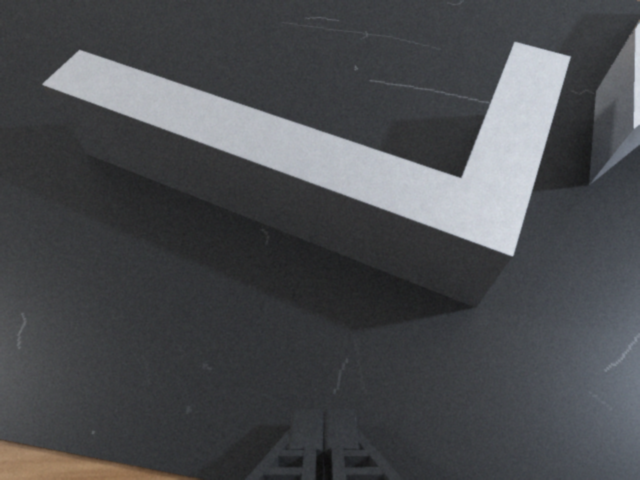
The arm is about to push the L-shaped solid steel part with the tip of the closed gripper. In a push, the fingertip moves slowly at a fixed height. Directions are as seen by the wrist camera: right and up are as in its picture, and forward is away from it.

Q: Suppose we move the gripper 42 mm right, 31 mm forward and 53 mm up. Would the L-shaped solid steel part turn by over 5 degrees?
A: Yes.

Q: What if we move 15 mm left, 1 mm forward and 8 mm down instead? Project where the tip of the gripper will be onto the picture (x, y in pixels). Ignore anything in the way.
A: (265, 455)
